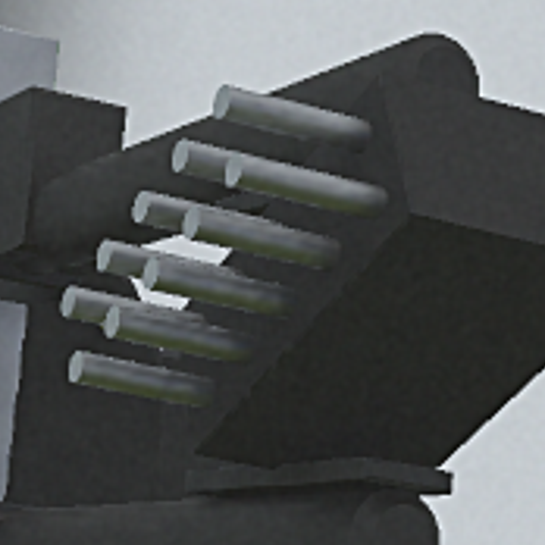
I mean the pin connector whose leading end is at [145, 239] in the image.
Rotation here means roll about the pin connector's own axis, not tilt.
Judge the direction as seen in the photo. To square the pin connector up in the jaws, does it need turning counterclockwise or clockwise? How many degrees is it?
clockwise, 29°

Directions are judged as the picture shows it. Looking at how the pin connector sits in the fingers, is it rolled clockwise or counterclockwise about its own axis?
counterclockwise

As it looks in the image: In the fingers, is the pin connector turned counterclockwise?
yes

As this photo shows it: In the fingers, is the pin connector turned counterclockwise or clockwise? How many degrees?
counterclockwise, 29°
